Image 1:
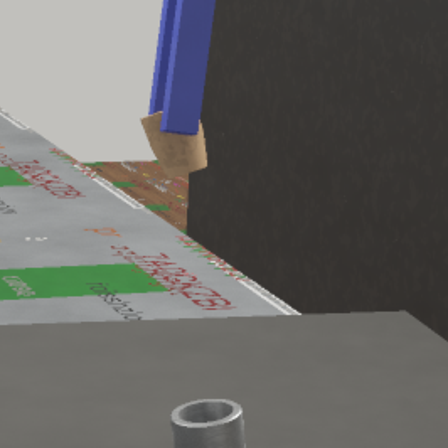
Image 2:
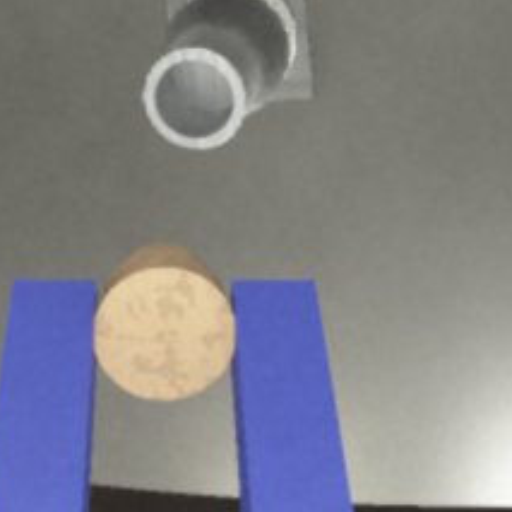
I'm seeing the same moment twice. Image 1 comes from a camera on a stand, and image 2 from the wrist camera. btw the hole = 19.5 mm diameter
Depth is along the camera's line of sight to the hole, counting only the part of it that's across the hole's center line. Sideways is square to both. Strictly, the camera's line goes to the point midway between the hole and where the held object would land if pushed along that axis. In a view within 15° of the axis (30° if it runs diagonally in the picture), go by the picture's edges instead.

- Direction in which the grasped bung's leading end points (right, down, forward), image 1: [0.31, 0.94, 0.13]
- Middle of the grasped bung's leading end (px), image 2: (162, 284)
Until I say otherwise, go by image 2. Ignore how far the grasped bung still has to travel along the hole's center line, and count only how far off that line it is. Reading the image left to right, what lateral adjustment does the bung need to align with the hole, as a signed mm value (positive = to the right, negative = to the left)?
-12.8 mm
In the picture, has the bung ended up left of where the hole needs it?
No
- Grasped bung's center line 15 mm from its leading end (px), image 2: (163, 317)
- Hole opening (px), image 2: (193, 99)
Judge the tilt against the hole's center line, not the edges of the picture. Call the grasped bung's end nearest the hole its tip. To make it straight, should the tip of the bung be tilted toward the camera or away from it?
The tip should be tilted 15° toward the camera.
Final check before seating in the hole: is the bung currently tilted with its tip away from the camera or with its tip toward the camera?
It is tilted with its tip 15° away from the camera.
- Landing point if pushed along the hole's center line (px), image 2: (241, 124)
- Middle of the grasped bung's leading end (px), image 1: (187, 172)
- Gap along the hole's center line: 8.30 cm
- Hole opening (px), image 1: (205, 411)
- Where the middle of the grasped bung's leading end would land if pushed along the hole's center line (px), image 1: (213, 398)
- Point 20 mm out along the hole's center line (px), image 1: (199, 358)
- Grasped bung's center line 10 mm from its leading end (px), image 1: (178, 144)
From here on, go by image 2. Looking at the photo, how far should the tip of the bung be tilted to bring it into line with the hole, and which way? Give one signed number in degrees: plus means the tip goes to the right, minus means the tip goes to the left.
8°
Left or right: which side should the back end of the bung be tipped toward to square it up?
Left
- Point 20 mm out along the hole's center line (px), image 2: (176, 125)
